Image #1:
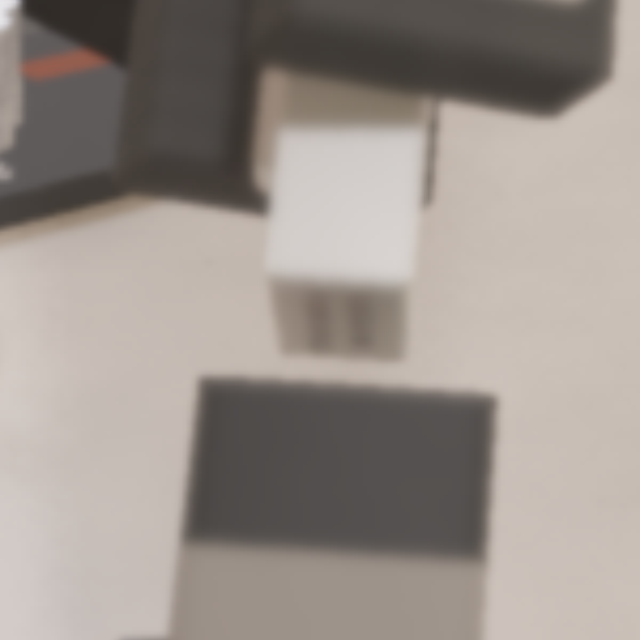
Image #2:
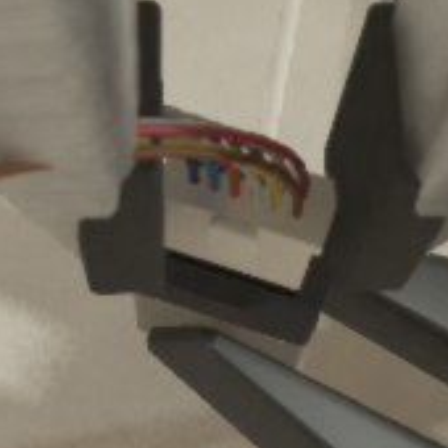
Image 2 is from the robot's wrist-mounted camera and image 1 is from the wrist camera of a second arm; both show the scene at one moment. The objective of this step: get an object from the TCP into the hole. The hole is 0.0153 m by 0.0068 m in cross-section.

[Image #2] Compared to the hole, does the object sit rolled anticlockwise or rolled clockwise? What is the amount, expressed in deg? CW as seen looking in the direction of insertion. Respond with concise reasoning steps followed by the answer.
Across its leading end, its midline runs from (172, 219) to (307, 263)
Matched to the hole, that would run from (172, 219) to (307, 263)
So it's rolled about 0°
So: 0 degrees
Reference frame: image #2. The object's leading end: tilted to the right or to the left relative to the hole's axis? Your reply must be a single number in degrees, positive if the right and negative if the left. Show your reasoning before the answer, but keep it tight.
Leading end at (239, 241)
10 mm back along its center line: (245, 206)
If it were straight, that would be at (245, 206)
The difference has a component of 0.3 px to the right
At about 10.32 px/mm, that's 0.3 / 10.32 = 0.0 mm
Its tail end leans asin(0.0 / 10) = 0° that way
So: 0
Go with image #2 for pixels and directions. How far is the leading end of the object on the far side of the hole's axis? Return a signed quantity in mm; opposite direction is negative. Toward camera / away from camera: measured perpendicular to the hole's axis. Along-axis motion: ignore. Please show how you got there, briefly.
Image #2: leading end at (239, 241), hole at (238, 249)
Image #1: leading end at (339, 323), hole at (351, 436)
Let g be the gap along the axis, d the offset away from image #2's camera, and s the offset to the right in image #2
s ≈ 0.0 mm
In image #2 it looks 0.8 mm out along the axis: 0.34 g + 0.94 d = 0.8
In image #1 it looks 5.0 mm out along the axis: 0.98 g - 0.03 d + 0.2 s = 5.0
Solving: g = 5.1 mm, d = -1.0 mm
So: -1.0
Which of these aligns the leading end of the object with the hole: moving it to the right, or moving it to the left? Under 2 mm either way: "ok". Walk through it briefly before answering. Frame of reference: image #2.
Leading end at (239, 241), hole at (238, 249)
Gap along the axis ≈ 5.1 mm
Pushed straight in, it lands at (237, 257)
Its miss has a component of 0.4 px to the left
Scale that way ≈ 9.07 px/mm
Offset = 0.4 / 9.07 = 0.0 mm
So: ok
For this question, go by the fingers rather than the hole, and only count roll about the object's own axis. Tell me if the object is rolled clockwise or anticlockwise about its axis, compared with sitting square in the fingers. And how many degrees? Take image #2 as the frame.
20 degrees clockwise
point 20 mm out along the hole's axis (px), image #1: (387, 24)
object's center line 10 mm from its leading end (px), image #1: (359, 117)
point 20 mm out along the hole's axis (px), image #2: (250, 176)
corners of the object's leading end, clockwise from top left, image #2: (182, 193), (315, 236), (297, 291), (162, 246)
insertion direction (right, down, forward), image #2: [-0.06, 0.20, 0.98]
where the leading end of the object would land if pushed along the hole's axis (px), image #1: (329, 434)
